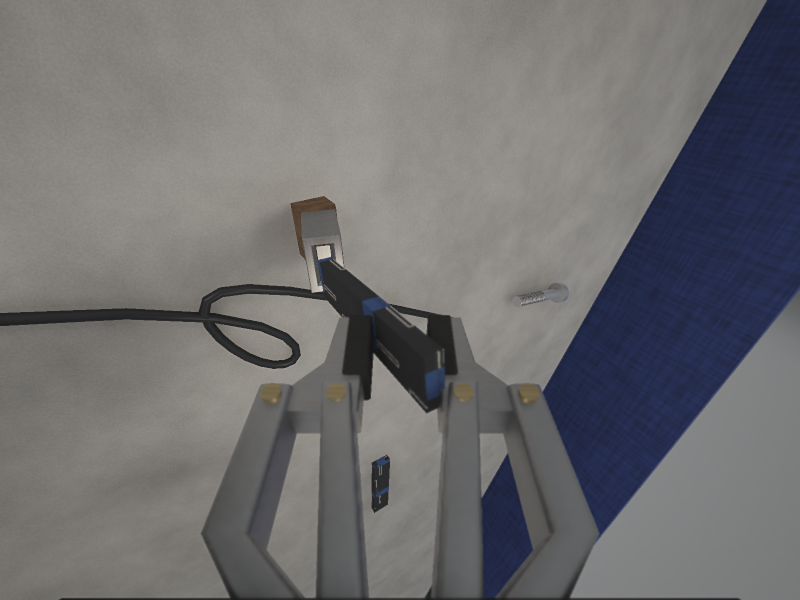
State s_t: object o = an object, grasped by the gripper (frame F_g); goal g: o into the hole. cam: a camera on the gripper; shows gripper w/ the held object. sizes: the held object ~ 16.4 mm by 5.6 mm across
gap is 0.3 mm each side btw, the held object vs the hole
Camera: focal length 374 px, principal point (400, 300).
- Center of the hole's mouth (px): (325, 265)
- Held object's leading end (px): (327, 277)
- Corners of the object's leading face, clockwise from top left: (317, 259), (330, 256), (336, 293), (324, 296)
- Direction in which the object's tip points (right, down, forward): [-0.47, -0.36, 0.81]
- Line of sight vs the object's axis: 25.5 degrees
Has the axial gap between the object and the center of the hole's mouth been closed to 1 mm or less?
No
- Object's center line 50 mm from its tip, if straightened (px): (338, 362)
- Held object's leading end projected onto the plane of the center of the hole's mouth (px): (325, 265)
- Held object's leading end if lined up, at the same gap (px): (327, 276)
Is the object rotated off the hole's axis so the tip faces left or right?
Left
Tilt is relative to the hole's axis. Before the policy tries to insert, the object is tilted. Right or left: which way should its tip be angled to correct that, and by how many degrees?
Right, 15.3 degrees
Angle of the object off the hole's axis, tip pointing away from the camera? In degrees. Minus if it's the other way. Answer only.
10.8
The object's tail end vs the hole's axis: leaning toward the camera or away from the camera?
Toward
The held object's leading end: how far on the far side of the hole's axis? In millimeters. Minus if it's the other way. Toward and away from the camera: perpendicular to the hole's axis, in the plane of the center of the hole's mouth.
0.1
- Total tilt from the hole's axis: 18.6 degrees
